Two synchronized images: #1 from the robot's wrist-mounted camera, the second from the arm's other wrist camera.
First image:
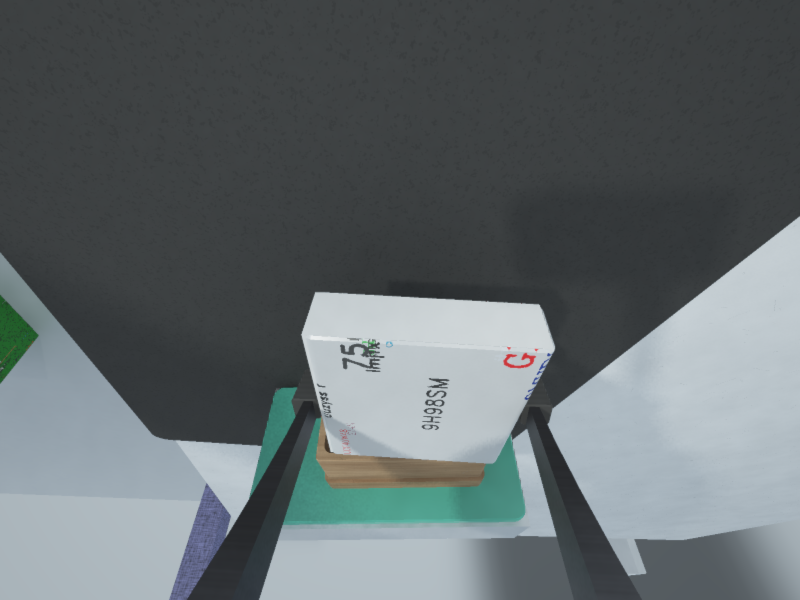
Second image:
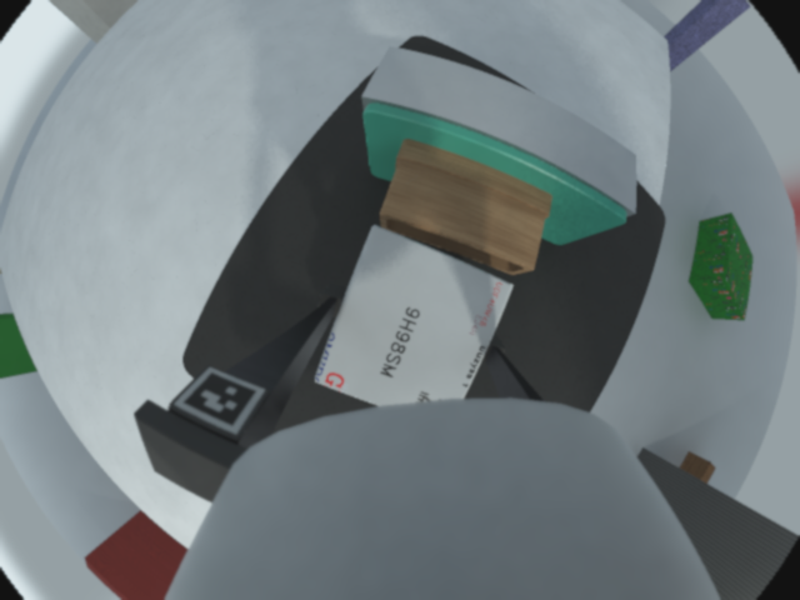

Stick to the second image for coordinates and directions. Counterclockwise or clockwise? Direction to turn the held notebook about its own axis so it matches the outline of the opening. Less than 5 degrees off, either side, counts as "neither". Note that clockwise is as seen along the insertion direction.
neither
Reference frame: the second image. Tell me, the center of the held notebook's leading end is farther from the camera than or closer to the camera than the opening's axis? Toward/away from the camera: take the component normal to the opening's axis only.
closer
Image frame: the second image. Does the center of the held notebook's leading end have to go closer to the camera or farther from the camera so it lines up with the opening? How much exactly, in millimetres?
8.4 mm farther
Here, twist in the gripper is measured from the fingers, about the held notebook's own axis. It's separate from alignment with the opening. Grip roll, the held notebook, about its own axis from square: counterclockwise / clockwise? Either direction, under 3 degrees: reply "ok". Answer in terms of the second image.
ok
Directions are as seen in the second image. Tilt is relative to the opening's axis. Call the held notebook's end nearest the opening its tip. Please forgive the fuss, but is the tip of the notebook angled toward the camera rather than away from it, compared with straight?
Yes
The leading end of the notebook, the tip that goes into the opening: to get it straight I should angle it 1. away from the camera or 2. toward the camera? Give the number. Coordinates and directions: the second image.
1
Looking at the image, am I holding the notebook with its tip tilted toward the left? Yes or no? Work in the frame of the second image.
No
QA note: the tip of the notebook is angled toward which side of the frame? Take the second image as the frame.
Right
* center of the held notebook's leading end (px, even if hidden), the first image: [413, 437]
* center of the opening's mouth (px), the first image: [402, 429]
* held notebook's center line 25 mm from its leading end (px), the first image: [417, 411]
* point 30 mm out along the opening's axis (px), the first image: [400, 404]
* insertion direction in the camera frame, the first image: [0.03, 0.65, 0.76]
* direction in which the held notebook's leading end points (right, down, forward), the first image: [-0.03, 0.72, 0.69]
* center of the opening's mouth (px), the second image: [454, 246]
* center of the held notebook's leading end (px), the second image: [442, 255]
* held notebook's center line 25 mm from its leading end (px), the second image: [425, 299]
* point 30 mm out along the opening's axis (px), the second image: [438, 297]
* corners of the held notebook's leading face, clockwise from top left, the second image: [373, 224], [512, 284], [498, 283], [374, 230]
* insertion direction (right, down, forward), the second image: [0.31, -0.95, 0.00]
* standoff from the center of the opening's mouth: 8.9 mm
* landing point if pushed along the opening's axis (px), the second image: [447, 240]
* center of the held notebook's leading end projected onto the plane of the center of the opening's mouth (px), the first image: [414, 443]
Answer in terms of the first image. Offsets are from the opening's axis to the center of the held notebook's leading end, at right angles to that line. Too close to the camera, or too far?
Too close.
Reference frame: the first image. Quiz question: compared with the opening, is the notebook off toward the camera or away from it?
Toward it
